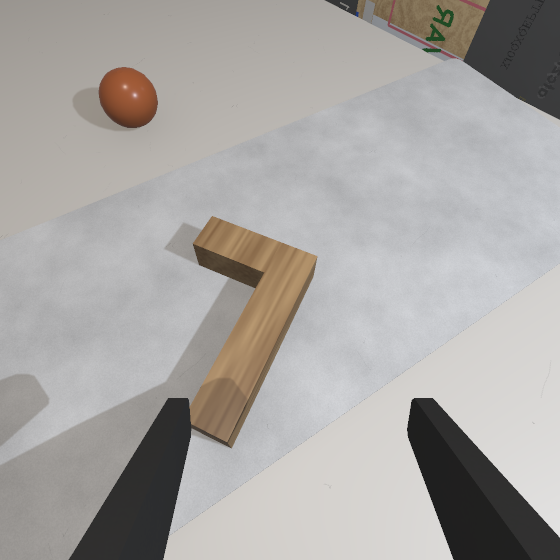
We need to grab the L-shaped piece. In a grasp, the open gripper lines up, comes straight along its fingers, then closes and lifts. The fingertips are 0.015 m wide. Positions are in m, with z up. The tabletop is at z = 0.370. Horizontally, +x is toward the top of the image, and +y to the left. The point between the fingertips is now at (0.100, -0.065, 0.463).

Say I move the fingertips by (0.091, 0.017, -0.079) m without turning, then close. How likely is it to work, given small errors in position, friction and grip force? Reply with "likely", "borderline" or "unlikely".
likely
